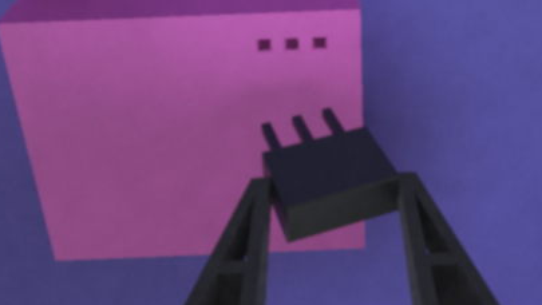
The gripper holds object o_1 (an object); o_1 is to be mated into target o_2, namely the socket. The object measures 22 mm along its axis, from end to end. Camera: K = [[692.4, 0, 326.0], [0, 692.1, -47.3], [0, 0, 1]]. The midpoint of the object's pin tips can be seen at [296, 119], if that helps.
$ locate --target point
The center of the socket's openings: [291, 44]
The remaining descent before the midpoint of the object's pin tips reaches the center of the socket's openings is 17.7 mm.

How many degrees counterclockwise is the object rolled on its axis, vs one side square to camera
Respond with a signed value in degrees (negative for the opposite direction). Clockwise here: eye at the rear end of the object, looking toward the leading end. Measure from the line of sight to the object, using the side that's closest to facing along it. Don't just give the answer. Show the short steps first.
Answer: Across its leading end, its midline runs from [261, 127] to [330, 111]
Square to the camera, that would run from [264, 137] to [328, 101]
So it's rolled about 20° clockwise
Final answer: -20
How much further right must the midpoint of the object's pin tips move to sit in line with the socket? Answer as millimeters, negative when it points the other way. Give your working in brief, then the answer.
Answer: Leading end at [296, 119], socket at [291, 44]
Gap along the axis ≈ 17.7 mm
Pushed straight in, it lands at [298, 60]
Its miss has a component of 7.5 px right
Scale that way ≈ 5.46 px/mm
Offset = 7.5 / 5.46 = 1.4 mm
Final answer: -1.4
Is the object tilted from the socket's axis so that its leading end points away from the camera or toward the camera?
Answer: Away
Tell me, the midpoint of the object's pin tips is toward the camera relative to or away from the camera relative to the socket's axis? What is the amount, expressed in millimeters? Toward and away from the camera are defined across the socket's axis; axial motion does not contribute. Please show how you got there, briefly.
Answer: Leading end at [296, 119], socket at [291, 44]
Gap along the axis ≈ 17.7 mm
Pushed straight in, it lands at [298, 60]
Its miss has a component of 15.7 px away from the camera
Scale that way ≈ 4.72 px/mm
Offset = 15.7 / 4.72 = 3.3 mm
Final answer: Away, 3.3 mm
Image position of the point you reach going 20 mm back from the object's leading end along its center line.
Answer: [340, 202]
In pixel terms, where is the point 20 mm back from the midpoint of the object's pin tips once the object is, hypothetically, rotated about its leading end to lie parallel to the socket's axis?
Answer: [292, 210]
